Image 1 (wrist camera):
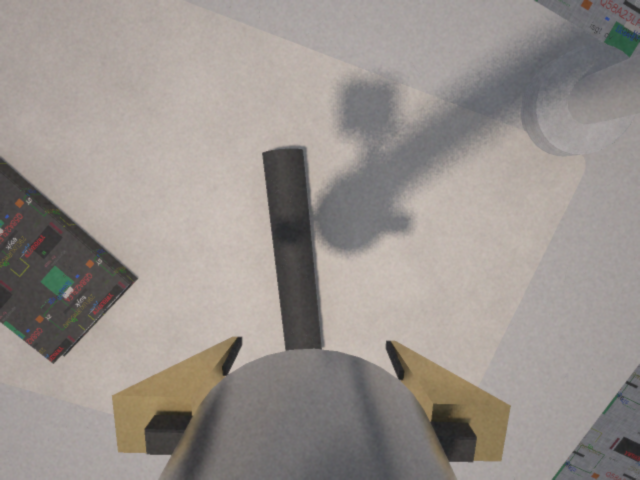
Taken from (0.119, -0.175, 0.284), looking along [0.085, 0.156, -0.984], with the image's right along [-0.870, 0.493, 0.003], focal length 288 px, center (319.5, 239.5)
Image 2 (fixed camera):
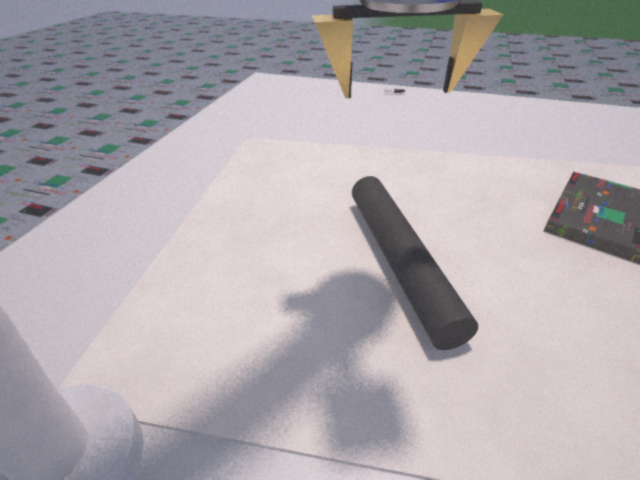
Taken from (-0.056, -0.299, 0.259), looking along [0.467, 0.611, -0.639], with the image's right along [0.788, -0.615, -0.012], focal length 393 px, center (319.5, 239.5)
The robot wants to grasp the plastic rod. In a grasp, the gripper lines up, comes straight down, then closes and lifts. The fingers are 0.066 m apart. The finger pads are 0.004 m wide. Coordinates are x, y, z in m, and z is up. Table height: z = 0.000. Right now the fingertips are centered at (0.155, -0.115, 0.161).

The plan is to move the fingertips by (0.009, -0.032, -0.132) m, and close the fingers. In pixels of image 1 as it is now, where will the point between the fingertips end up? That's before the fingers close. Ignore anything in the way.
(290, 241)

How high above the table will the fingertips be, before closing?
0.029 m

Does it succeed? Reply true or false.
false

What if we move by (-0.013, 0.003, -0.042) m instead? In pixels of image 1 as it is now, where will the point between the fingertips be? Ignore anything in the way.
(336, 300)

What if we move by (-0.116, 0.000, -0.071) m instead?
(465, 207)

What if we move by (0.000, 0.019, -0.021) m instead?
(331, 349)

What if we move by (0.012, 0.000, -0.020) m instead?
(295, 332)

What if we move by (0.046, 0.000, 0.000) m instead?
(230, 385)

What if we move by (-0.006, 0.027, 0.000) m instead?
(352, 381)

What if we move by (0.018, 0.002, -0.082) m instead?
(296, 297)

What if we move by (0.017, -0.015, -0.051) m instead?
(280, 293)
